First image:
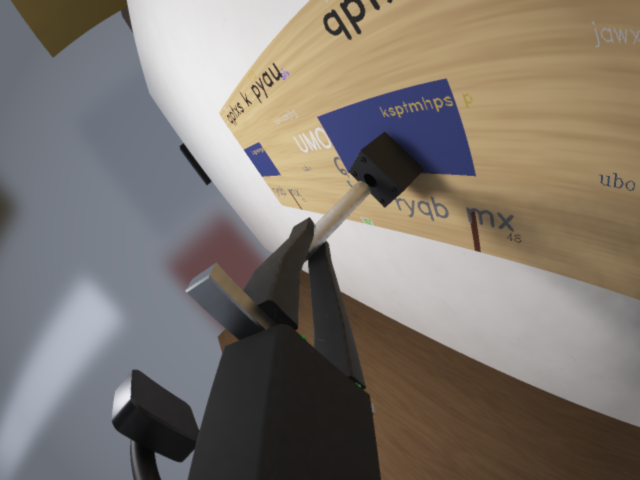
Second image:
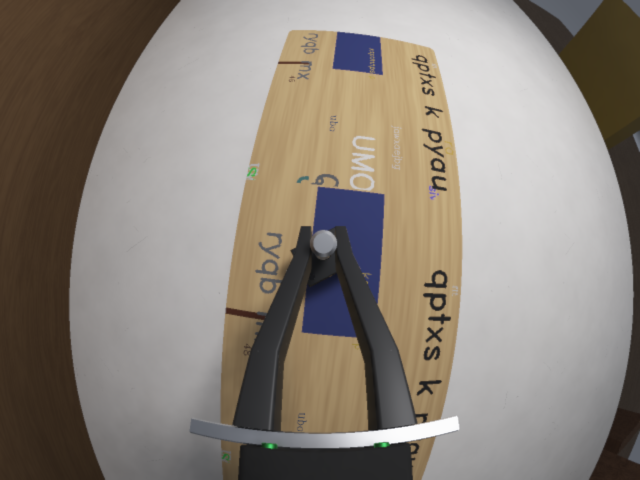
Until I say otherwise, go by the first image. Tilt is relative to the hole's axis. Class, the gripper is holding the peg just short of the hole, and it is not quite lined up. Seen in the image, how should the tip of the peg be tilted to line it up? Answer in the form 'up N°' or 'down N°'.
down 3°

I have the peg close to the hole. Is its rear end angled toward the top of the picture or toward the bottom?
Bottom

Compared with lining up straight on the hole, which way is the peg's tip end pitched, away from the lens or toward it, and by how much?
Away from the lens, 4°

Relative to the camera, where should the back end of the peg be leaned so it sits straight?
Away from the camera

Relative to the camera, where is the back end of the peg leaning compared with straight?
Toward the camera
